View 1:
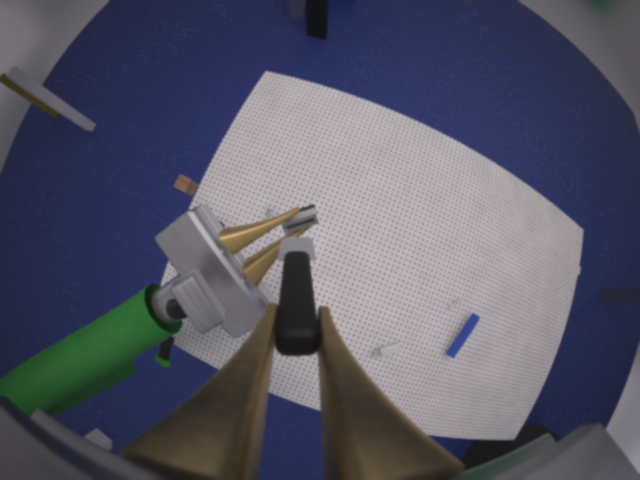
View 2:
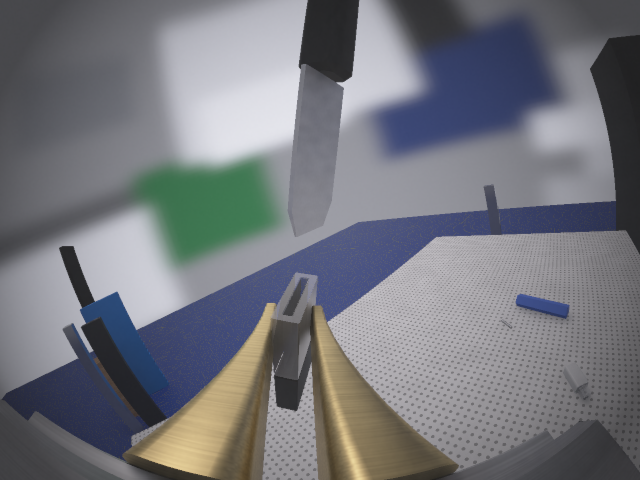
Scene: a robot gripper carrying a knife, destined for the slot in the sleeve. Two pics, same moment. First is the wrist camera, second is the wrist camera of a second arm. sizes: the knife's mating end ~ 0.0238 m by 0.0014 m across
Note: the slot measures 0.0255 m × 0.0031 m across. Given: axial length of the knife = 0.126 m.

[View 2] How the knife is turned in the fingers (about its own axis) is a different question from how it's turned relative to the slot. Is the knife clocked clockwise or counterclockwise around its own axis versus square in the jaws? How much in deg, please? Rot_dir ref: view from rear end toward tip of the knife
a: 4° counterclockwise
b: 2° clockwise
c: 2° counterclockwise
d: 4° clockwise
a

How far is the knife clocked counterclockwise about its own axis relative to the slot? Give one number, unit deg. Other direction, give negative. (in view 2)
-18

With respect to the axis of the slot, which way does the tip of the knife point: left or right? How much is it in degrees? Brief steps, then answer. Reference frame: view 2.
Tip at (310, 230)
50 mm back along its center line: (326, 66)
If it were straight, that would be at (321, 64)
The difference has a component of 5.3 px right
At about 3.51 px/mm, that's 5.3 / 3.51 = 1.5 mm
Its rear end leans asin(1.5 / 50) = 2° that way, so its tip points left
Final answer: Left, 2°

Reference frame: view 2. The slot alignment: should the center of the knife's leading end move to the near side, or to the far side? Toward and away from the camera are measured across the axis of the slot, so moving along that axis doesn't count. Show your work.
View 2: tip at (310, 230), slot at (297, 294)
View 1: tip at (297, 237), slot at (300, 223)
Let g be the gap along the axis, d the offset away from view 2's camera, and s the offset to the right in view 2
s ≈ 3.3 mm
In view 2 it looks 19.5 mm out along the axis: 0.84 g + 0.55 d - 0.01 s = 19.5
In view 1 it looks -1.0 mm across the axis (right is positive): 0.79 d + 0.61 s = -1.0
Solving: g = 25.8 mm, d = -3.8 mm
Final answer: Far side

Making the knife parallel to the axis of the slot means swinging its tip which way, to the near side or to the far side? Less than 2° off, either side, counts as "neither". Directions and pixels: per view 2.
neither

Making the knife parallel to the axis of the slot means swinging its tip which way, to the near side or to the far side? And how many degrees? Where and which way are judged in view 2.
Far side, 1°

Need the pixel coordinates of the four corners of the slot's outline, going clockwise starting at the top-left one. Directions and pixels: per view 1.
(285, 226), (313, 217), (314, 221), (287, 229)

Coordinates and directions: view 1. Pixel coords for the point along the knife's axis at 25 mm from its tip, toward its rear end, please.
(297, 248)

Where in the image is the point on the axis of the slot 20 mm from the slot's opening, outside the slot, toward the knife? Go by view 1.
(299, 229)

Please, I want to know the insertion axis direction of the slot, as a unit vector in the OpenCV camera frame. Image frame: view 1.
[-0.05, -0.29, 0.95]

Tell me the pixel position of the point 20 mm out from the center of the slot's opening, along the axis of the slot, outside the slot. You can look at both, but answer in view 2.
(299, 243)

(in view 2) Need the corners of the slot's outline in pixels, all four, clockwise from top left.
(301, 277), (308, 278), (291, 315), (282, 314)

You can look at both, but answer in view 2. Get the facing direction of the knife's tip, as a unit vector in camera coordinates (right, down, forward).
[-0.10, 0.94, 0.33]

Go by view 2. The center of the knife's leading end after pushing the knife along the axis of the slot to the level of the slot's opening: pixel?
(306, 300)

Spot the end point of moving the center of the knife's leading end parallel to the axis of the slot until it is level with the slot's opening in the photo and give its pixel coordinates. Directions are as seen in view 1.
(298, 229)
